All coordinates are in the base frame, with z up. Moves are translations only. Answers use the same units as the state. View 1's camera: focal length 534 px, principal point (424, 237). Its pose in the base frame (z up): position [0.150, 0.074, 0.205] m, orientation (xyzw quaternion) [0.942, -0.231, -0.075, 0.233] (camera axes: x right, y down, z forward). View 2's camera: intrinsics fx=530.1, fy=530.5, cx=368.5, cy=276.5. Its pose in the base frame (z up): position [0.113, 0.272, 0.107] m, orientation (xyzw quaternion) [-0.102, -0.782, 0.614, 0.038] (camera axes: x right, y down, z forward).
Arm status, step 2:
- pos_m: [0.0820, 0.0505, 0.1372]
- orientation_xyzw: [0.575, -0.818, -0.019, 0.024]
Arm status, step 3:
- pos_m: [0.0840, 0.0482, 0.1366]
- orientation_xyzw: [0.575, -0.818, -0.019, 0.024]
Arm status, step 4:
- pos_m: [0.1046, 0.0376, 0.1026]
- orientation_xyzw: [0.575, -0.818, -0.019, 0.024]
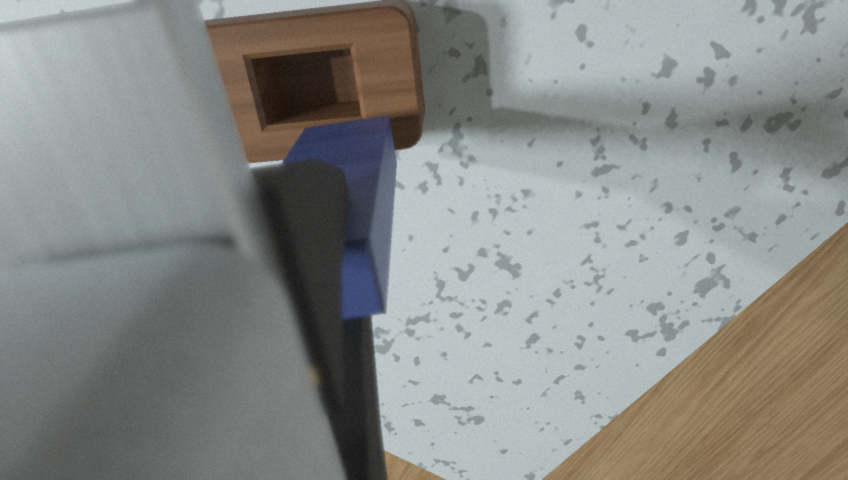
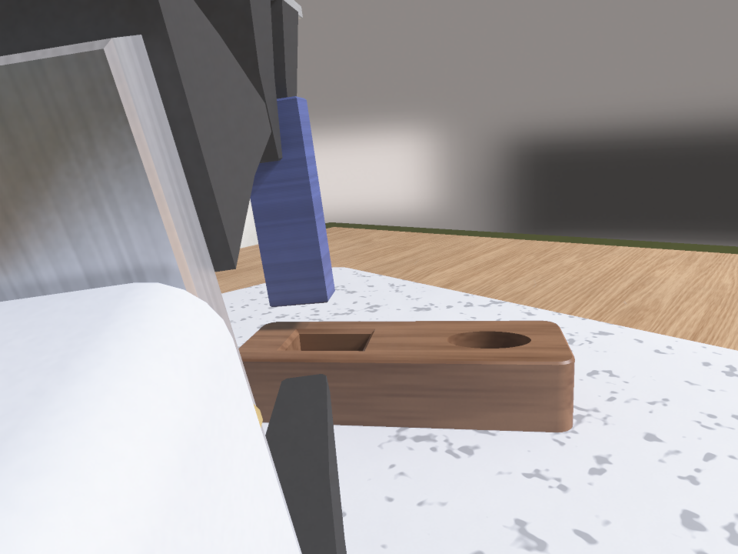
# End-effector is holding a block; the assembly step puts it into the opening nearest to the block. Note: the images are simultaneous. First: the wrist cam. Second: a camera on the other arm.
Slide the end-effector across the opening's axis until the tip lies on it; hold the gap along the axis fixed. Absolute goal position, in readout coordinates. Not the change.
[0.0972, 0.0582, 0.1026]
